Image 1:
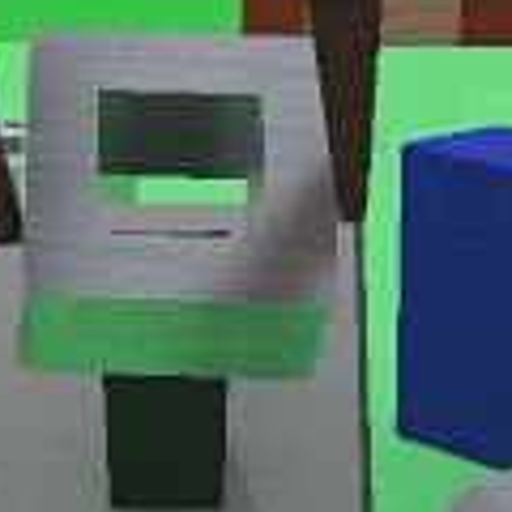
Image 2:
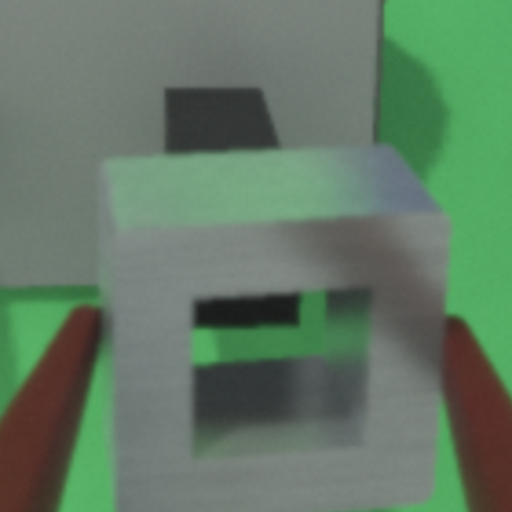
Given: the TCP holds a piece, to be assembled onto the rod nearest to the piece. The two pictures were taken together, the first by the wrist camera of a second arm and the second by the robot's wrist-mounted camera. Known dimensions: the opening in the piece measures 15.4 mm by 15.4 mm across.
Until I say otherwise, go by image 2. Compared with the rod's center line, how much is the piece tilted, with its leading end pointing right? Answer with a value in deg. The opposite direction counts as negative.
-5

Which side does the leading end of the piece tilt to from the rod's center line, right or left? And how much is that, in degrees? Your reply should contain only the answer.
5° left

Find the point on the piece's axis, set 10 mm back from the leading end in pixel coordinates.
(268, 340)

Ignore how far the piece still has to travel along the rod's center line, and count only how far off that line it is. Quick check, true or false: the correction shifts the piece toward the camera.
False

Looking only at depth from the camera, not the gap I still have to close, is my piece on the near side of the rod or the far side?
It's on the near side.

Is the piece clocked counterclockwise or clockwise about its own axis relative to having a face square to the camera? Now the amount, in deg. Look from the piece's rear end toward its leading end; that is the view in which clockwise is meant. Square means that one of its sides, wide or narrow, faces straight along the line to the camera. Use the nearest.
20° clockwise

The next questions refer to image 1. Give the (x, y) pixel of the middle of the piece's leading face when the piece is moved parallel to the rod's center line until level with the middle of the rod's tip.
(166, 268)

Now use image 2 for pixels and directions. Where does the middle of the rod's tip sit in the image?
(241, 279)

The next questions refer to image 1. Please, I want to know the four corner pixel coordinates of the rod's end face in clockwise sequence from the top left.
(116, 237), (214, 236), (214, 323), (115, 323)

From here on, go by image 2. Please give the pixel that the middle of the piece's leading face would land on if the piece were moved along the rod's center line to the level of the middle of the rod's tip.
(243, 267)

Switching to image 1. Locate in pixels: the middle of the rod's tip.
(164, 279)

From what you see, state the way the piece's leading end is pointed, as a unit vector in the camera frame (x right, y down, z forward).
[0.01, 0.44, 0.90]

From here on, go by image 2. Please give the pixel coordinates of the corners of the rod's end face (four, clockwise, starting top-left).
(193, 236), (290, 234), (288, 321), (193, 324)

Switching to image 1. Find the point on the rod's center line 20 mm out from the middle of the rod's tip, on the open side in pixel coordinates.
(164, 176)

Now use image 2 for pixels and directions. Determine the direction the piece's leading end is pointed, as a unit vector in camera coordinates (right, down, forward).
[-0.16, -0.28, 0.95]

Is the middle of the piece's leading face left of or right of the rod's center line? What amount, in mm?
0.4 mm right

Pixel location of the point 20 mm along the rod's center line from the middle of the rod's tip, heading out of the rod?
(263, 387)

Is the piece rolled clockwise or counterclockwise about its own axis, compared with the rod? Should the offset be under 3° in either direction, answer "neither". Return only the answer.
neither

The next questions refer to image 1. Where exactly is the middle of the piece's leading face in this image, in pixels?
(166, 245)

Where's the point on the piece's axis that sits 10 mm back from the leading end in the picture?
(175, 194)

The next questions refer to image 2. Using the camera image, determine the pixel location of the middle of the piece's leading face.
(248, 288)

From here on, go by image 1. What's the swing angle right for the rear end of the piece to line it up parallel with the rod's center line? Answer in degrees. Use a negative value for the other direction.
-5

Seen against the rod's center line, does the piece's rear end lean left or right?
Right
